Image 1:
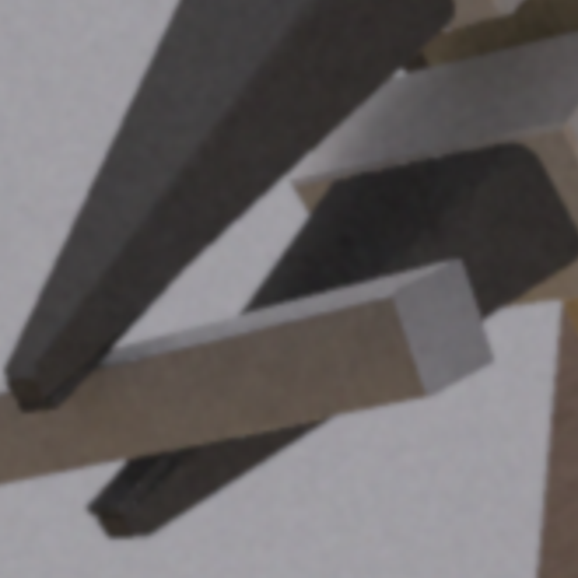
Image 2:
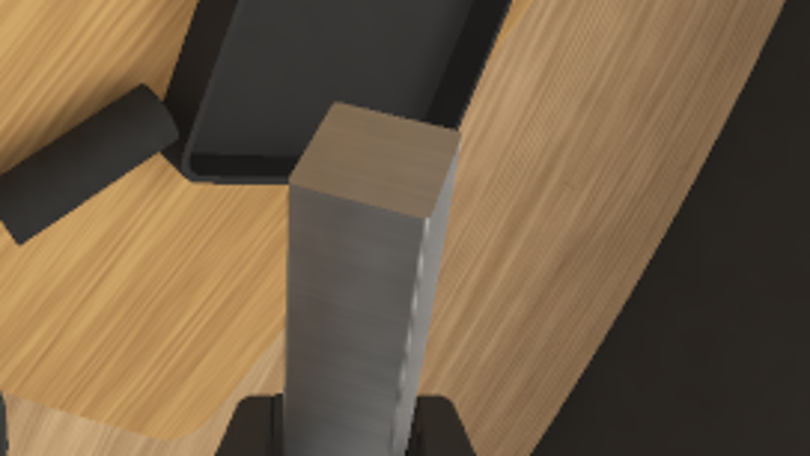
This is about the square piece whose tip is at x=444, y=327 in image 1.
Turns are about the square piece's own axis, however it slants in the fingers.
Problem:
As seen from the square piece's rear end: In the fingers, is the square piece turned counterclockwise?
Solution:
yes
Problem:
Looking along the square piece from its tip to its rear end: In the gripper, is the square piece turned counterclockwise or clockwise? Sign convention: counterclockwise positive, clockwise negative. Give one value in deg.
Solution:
-19
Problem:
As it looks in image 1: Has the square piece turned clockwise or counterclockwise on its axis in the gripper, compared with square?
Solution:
clockwise
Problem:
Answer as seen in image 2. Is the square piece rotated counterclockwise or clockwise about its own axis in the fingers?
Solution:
clockwise
